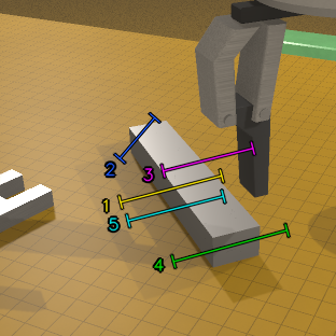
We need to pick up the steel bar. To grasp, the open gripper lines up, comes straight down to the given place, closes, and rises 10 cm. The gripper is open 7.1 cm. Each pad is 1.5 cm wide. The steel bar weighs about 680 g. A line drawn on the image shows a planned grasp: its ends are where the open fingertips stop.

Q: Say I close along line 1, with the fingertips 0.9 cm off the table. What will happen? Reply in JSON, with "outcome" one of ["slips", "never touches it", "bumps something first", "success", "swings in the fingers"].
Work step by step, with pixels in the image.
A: Open fingertips: (120, 202) and (221, 175)
Way in: clear.
The fingers overlap it by 1.1 cm from their tips.
Width at the pads: 2.8 cm
Once gripped, the pads press on it head-on.
Weight: about 680 g
Center of mass: (186, 183), 0.0 cm horizontally from the middle of where it's gripped
The pads can hold that.
Answer: {"outcome": "success"}
